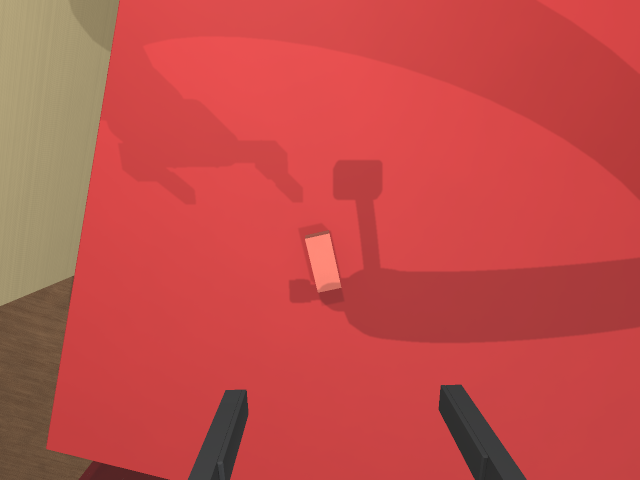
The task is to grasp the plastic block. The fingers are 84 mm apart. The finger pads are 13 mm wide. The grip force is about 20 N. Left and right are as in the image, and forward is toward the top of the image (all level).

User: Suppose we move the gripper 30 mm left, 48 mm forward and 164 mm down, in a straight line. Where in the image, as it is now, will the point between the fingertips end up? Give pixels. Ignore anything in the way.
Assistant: [297, 225]

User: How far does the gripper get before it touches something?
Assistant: All the way
